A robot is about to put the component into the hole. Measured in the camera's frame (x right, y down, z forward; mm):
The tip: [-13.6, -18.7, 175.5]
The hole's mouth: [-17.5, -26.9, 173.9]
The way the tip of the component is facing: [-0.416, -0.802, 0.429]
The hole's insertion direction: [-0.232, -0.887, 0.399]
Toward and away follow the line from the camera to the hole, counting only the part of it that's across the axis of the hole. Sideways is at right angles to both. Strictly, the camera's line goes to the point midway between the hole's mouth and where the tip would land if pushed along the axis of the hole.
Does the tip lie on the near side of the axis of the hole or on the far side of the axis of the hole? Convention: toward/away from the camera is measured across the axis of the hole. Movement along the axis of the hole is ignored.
far side
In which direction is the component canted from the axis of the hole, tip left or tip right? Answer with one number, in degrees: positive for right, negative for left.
-11
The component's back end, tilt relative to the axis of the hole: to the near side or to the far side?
near side
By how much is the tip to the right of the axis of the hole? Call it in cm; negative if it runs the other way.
0.2
